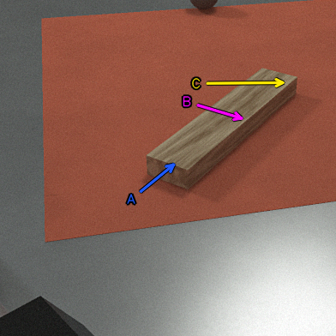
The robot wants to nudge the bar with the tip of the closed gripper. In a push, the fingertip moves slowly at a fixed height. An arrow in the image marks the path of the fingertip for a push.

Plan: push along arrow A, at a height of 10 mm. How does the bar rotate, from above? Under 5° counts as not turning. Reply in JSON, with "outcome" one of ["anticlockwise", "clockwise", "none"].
{"outcome": "none"}
